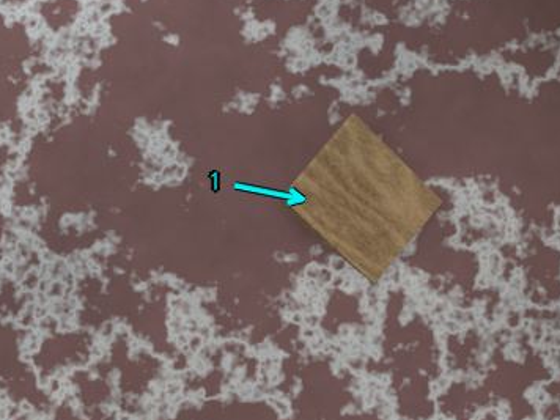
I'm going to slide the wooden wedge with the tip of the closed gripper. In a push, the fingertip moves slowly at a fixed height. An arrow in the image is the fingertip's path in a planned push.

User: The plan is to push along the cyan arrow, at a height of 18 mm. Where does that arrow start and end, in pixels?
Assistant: From [236, 185] to [302, 199]

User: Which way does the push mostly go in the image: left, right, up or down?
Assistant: right

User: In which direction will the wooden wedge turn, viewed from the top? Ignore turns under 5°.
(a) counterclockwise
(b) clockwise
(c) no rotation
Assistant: a
